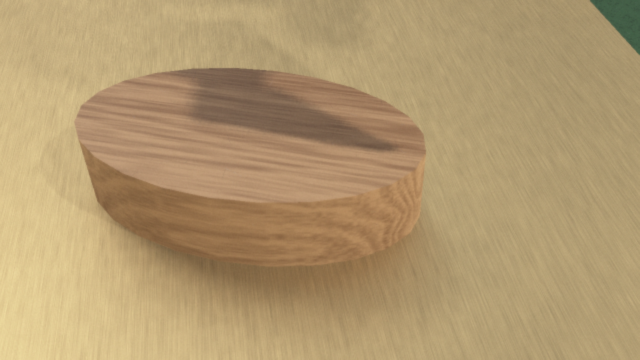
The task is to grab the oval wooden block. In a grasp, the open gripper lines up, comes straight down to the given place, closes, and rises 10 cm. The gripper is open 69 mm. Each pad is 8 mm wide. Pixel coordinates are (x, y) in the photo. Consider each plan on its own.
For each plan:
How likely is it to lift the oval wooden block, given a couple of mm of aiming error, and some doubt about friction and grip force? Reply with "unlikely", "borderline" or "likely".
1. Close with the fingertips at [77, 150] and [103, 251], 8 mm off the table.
unlikely
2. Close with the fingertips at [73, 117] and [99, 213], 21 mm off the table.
unlikely
